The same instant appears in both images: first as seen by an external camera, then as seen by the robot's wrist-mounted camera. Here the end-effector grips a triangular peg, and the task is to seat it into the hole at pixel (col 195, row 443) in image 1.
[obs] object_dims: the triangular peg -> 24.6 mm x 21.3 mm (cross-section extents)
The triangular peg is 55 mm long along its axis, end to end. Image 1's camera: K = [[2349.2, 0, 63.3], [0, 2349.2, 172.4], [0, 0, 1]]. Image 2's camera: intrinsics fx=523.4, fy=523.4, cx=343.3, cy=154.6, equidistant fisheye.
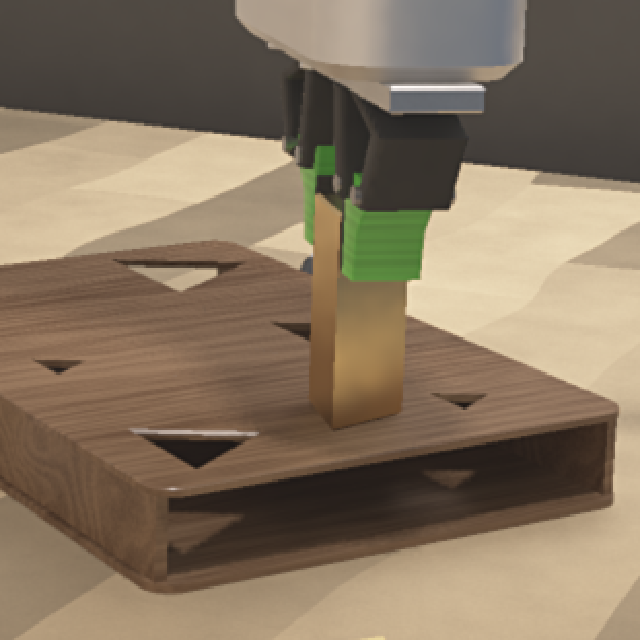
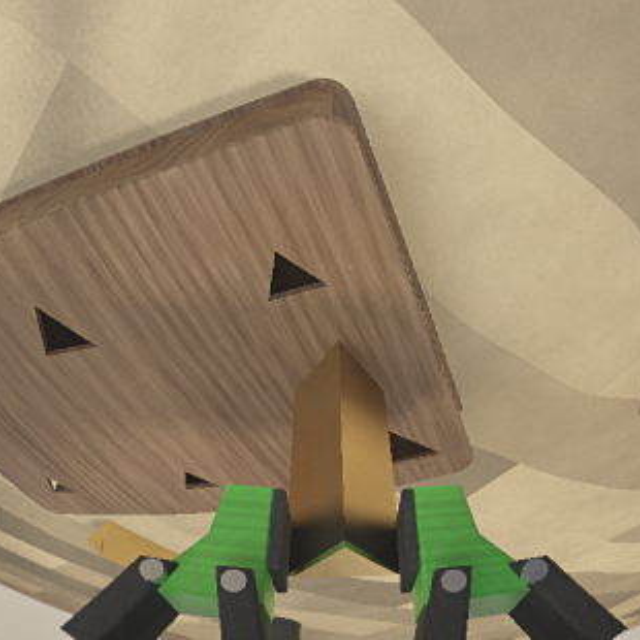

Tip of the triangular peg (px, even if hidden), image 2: (338, 373)
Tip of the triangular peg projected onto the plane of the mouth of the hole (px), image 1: (347, 416)
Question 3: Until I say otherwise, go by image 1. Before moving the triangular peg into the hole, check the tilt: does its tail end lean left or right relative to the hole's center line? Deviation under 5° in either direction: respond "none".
none
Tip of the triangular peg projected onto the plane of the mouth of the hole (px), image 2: (338, 373)
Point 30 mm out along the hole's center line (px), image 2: (396, 533)
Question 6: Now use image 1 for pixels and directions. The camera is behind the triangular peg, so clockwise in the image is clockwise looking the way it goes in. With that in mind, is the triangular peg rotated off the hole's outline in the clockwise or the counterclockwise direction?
It's rotated off in the clockwise direction.
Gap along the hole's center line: 0.1 mm
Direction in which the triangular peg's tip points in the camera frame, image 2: [-0.03, -0.43, 0.90]
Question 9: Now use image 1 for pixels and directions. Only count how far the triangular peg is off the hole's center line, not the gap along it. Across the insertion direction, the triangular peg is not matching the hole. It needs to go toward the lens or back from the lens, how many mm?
Toward the lens, 25.1 mm.
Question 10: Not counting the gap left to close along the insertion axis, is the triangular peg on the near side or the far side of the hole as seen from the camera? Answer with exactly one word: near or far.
far
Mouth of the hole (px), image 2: (388, 452)
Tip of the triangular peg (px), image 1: (347, 416)
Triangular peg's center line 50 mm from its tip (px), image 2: (344, 546)
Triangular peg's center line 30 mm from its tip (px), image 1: (351, 301)
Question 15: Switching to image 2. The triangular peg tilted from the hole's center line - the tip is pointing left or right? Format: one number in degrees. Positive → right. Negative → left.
0
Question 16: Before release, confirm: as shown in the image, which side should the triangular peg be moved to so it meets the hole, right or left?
Right
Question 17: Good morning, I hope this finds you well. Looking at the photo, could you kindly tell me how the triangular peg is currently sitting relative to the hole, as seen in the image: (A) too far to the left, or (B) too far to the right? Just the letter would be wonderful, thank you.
A
